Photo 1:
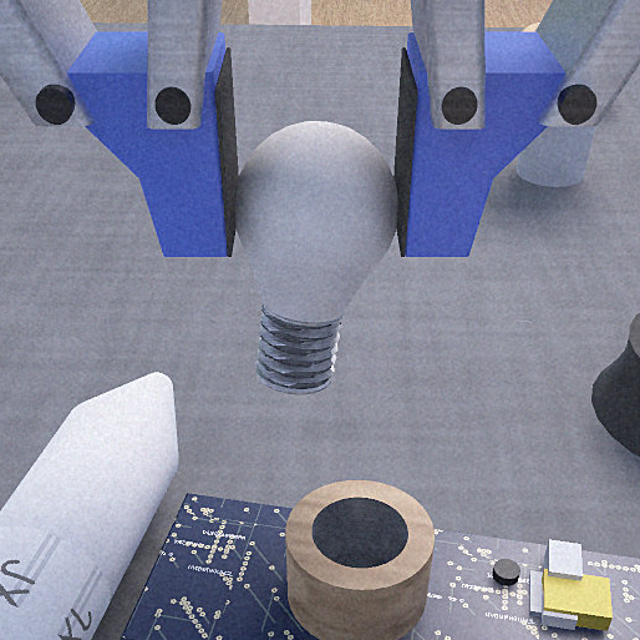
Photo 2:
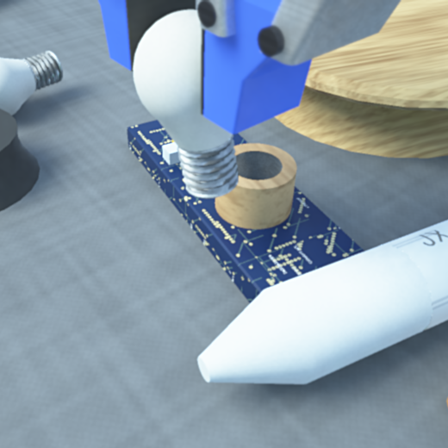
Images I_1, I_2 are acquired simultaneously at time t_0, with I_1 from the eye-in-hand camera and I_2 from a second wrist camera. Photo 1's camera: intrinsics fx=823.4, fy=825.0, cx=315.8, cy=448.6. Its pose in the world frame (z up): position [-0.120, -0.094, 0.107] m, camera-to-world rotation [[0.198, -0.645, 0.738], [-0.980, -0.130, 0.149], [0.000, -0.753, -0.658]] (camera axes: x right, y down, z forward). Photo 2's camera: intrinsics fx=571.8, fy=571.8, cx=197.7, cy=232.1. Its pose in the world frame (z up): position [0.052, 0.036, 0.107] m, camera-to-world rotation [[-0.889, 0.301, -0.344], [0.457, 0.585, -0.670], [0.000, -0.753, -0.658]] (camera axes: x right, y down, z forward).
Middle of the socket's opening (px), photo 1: (359, 531)
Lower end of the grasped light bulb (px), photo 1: (293, 375)
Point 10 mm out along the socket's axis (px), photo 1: (362, 486)
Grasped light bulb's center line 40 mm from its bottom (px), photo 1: (325, 143)
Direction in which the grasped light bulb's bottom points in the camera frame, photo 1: [-0.13, 0.81, 0.57]
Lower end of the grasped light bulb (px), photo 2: (212, 183)
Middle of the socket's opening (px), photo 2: (256, 164)
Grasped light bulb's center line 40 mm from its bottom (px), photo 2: (183, 26)
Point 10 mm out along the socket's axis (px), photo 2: (258, 136)
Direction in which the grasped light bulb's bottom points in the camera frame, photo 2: [0.17, 0.77, 0.62]
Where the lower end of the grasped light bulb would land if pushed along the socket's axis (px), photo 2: (211, 218)
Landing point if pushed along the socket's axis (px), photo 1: (294, 426)
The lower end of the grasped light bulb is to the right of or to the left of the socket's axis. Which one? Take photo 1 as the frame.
Left
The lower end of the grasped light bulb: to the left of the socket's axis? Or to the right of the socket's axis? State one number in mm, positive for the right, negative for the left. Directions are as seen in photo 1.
-11.4
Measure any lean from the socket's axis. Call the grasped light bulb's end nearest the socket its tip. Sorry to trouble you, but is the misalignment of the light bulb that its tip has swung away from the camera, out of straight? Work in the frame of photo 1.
No
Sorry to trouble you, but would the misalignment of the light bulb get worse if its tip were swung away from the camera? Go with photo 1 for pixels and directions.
No
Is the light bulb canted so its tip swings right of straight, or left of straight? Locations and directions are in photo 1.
Left
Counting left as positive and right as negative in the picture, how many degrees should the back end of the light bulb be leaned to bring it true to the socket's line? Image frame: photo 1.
8°
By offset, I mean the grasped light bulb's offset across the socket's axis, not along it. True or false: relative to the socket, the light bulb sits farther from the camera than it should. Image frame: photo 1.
True
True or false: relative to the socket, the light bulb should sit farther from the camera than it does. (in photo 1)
False
